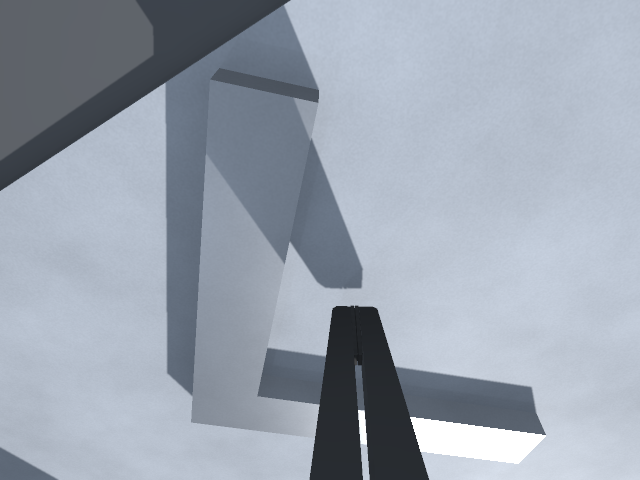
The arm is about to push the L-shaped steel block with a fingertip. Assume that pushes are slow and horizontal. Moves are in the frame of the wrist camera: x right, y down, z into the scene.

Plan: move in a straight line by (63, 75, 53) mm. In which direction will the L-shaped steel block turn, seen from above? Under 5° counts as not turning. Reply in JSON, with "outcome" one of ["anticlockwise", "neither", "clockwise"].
{"outcome": "clockwise"}
